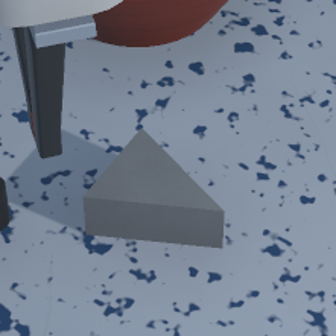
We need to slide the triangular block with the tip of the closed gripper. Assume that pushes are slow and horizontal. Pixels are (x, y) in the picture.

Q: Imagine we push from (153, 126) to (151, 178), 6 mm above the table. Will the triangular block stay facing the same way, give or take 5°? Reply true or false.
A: false
